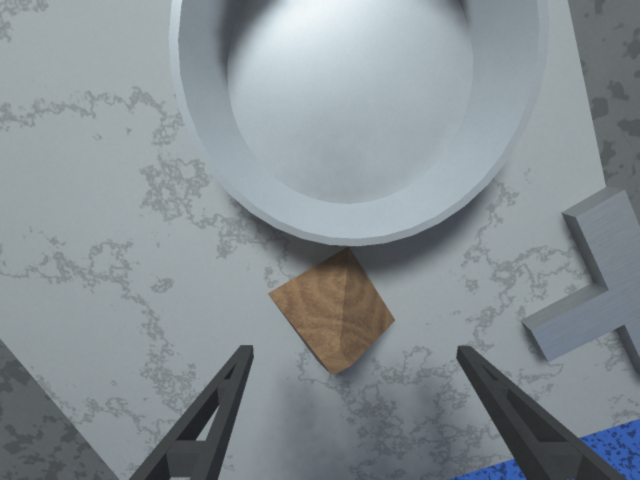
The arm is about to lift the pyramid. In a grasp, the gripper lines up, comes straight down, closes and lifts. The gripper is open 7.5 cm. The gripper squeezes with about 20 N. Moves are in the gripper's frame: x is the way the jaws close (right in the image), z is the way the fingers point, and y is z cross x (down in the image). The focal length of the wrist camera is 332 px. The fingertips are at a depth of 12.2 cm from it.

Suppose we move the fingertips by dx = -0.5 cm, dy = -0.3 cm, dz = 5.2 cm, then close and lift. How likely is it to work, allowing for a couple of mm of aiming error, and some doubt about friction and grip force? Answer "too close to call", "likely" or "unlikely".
unlikely
